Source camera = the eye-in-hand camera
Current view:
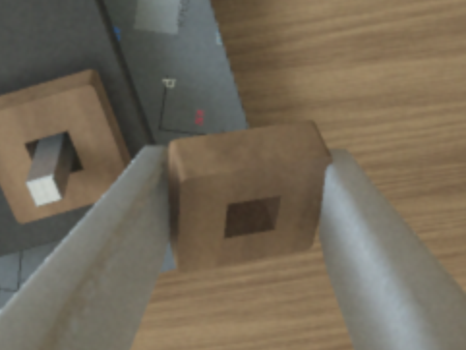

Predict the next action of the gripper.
Swing the grasped object's rear end 13° left and 19° toward the camera, pivoting on its leading end. Twist it 17° counterclockwise, as seen from its rear end. Move the grasped object 42 mm left and 11 mm away from the camera. Then push it straight on.
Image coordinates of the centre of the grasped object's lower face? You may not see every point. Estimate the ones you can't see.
x=238, y=179
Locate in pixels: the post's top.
x=44, y=192
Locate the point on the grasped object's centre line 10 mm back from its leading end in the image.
x=251, y=214
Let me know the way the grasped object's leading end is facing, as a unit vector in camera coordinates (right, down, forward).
[-0.25, -0.68, 0.69]
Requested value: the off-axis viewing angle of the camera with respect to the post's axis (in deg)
31°
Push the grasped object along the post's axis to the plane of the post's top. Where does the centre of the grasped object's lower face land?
x=234, y=159
